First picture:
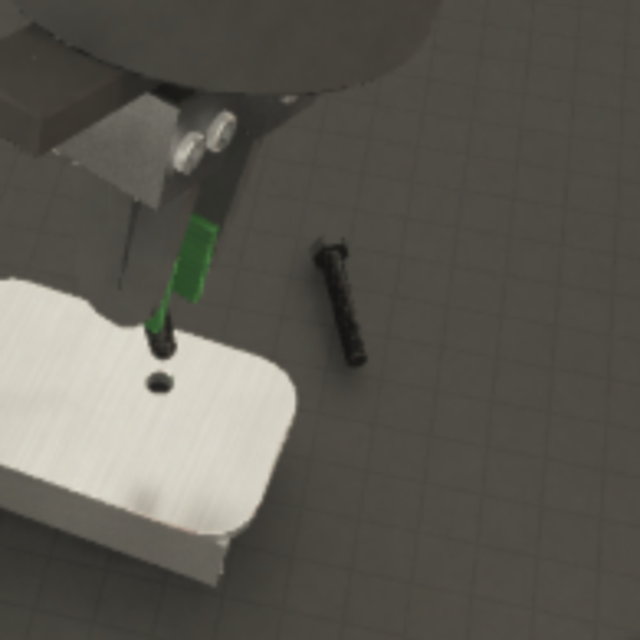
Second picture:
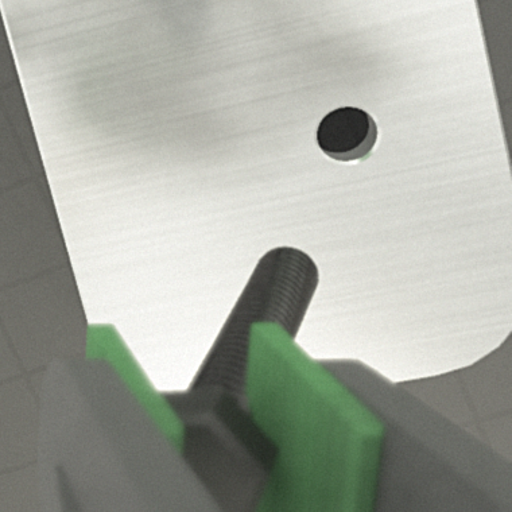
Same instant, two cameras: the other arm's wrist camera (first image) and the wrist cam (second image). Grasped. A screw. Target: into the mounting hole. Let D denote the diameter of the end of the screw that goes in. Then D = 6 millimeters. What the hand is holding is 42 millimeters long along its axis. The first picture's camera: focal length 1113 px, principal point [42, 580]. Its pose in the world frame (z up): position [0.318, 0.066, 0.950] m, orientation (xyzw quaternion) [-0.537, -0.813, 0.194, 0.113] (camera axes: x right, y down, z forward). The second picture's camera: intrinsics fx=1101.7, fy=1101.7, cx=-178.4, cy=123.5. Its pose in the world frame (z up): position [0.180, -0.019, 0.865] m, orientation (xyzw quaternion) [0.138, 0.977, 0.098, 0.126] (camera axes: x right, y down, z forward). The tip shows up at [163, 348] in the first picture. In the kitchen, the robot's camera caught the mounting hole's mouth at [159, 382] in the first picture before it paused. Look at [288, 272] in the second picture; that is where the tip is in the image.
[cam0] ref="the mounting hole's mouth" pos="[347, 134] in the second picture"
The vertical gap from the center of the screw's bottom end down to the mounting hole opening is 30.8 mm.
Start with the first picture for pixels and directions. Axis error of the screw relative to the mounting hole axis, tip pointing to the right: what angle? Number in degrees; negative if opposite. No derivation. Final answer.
8.1
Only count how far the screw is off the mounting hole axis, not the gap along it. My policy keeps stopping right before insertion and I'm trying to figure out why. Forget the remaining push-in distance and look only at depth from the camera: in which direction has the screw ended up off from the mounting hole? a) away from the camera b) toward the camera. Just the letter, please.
b
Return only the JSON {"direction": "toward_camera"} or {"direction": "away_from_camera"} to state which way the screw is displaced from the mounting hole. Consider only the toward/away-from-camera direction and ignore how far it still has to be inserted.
{"direction": "toward_camera"}
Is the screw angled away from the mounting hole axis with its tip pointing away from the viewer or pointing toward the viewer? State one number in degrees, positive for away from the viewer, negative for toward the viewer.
16.6
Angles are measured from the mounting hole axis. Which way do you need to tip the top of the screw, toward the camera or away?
away
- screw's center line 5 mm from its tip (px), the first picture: [161, 339]
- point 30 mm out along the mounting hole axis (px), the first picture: [169, 301]
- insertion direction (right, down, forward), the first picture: [0.03, 0.44, 0.90]
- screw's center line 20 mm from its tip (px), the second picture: [248, 353]
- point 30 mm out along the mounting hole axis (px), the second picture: [419, 207]
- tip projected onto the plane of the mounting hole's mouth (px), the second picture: [244, 186]
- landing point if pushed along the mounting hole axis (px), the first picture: [154, 428]
